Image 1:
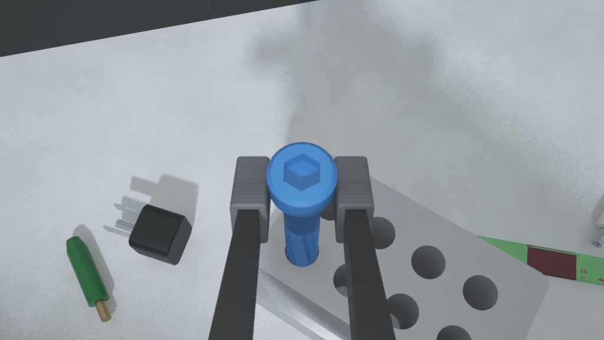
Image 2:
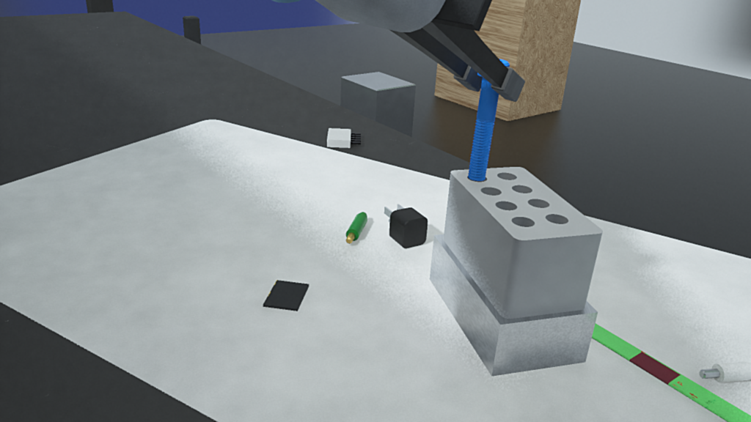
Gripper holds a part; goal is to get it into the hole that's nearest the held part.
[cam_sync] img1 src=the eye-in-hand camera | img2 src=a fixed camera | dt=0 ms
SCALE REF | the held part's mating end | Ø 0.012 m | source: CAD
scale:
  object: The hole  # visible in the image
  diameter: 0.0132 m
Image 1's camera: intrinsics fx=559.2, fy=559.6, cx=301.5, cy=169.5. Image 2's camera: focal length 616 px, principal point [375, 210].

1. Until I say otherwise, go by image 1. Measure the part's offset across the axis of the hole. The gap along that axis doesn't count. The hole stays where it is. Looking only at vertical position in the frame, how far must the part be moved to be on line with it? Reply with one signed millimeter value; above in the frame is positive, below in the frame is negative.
+1.0 mm
